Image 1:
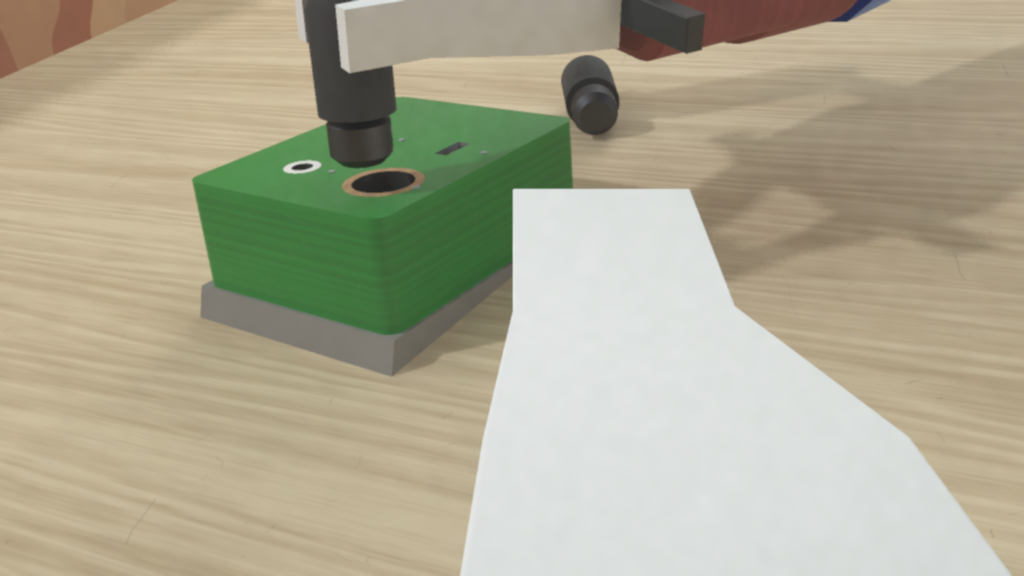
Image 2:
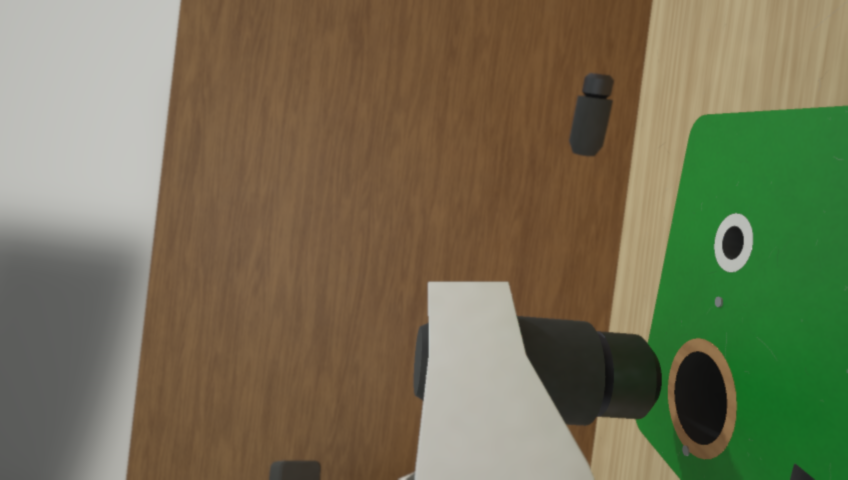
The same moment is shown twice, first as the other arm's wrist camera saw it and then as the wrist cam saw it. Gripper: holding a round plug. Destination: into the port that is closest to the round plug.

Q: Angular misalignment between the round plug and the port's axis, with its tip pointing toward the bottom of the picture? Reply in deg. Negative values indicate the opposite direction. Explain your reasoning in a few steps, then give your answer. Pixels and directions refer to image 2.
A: Tip at (646, 376)
30 mm back along its center line: (509, 366)
If it were straight, that would be at (508, 364)
The difference has a component of 2.7 px toward the bottom of the picture
At about 4.95 px/mm, that's 2.7 / 4.95 = 0.5 mm
Its rear end leans asin(0.5 / 30) = 1° that way, so its tip points toward the top of the picture
Answer: -1
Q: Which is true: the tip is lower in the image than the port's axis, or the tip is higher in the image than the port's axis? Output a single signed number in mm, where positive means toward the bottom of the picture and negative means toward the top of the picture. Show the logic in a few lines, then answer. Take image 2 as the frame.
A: Tip at (646, 376), port at (698, 396)
Gap along the axis ≈ 8.1 mm
Pushed straight in, it lands at (682, 379)
Its miss has a component of 15.6 px toward the top of the picture
Scale that way ≈ 4.98 px/mm
Offset = 15.6 / 4.98 = 3.1 mm
Answer: -3.1
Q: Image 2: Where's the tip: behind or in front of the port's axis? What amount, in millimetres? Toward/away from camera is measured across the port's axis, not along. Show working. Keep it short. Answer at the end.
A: Image 2: tip at (646, 376), port at (698, 396)
Image 1: tip at (362, 161), port at (383, 181)
Let g be the gap along the axis, d the offset away from image 2's camera, and s the offset downward in image 2
s ≈ -3.1 mm
In image 2 it looks 9.8 mm out along the axis: 0.85 g + 0.53 d + 0.01 s = 9.8
In image 1 it looks 6.3 mm out along the axis: 0.95 g - 0.31 d - 0.11 s = 6.3
Solving: g = 8.1 mm, d = 5.6 mm
Answer: 5.6 mm behind
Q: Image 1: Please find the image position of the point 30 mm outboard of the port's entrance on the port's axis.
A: (370, 77)
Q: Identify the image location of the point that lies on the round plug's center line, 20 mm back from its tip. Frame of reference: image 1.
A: (354, 89)
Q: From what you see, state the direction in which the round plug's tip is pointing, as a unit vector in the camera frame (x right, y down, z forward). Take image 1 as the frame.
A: [0.05, 0.91, 0.42]
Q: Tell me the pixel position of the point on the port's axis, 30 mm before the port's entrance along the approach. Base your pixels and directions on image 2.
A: (554, 384)
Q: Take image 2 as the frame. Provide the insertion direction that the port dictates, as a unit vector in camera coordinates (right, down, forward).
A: [0.99, 0.11, 0.08]
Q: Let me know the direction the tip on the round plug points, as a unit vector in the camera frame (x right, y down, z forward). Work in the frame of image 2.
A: [0.99, 0.09, 0.10]
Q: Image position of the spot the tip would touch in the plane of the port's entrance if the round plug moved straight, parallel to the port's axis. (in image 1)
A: (366, 188)
